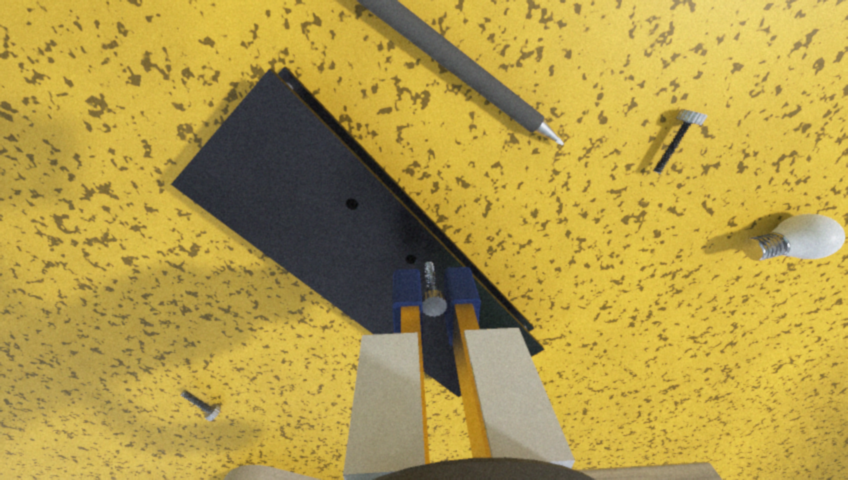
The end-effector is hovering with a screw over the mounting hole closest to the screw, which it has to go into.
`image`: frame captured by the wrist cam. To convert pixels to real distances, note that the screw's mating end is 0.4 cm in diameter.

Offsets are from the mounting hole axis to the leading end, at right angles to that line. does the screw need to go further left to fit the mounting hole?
yes

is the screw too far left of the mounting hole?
no

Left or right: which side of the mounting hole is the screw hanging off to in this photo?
right
